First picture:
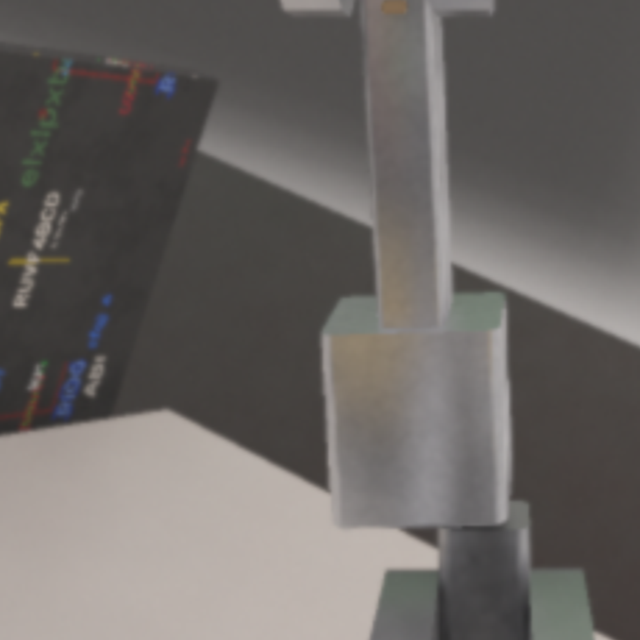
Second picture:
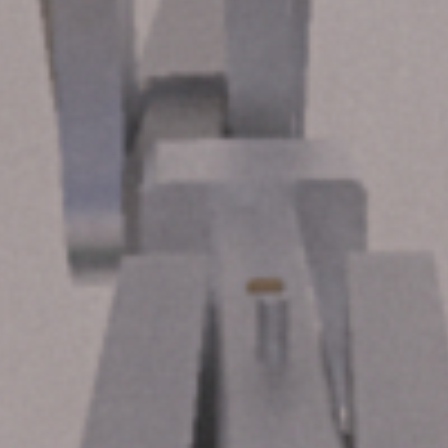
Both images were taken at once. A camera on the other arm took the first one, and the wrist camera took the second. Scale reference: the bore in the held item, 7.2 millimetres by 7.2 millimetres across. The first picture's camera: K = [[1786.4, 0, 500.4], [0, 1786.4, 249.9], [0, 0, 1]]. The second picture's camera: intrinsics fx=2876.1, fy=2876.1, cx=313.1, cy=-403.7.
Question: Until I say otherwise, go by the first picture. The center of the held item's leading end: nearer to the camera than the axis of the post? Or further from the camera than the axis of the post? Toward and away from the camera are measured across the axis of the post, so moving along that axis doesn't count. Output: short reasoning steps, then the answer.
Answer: Leading end at (425, 500), post at (484, 514)
Gap along the axis ≈ 0.5 mm
Pushed straight on, it lands at (425, 506)
Its miss has a component of 8.9 px further from the camera
Scale that way ≈ 4.25 px/mm
Offset = 8.9 / 4.25 = 2.1 mm
=> further
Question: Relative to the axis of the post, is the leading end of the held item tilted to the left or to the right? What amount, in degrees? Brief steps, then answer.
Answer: Leading end at (425, 500)
30 mm back along its center line: (406, 99)
If it were straight, that would be at (422, 98)
The difference has a component of 16.3 px to the left
At about 13.97 px/mm, that's 16.3 / 13.97 = 1.2 mm
Its back end leans asin(1.2 / 30) = 2° that way, so its leading end points to the right
=> right, 2°
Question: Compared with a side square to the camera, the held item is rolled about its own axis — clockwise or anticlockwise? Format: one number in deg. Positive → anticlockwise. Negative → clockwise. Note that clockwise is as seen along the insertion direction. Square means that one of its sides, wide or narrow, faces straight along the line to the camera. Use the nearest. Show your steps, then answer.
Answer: Across its leading end, its midline runs from (341, 502) to (510, 498)
Square to the camera, that would run from (341, 505) to (510, 495)
So it's rolled about 5° clockwise
=> -5
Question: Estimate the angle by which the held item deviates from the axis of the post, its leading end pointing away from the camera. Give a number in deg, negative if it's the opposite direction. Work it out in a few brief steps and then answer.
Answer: If it were straight, the held item would be seen about 72° from end-on
It's seen about 72° from end-on
Its back end leans 72 - 72 = 0°
=> 0
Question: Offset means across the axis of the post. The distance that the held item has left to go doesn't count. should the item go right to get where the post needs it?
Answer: yes
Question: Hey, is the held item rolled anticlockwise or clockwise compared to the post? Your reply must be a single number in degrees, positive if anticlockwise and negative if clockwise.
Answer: -2
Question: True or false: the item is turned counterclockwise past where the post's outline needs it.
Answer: False
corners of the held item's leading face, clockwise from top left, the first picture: (351, 476), (512, 472), (507, 526), (330, 531)
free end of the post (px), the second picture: (176, 211)
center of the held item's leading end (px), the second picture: (249, 242)
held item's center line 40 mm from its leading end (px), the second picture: (267, 415)
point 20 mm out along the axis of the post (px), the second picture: (160, 288)
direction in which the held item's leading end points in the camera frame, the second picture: [-0.04, 0.02, 1.00]
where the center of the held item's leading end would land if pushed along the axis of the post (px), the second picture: (249, 240)
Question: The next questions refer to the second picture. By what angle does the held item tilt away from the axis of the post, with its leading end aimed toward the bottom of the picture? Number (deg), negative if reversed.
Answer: 1
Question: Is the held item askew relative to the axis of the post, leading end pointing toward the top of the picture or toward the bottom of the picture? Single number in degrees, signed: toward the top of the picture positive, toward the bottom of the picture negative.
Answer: -1
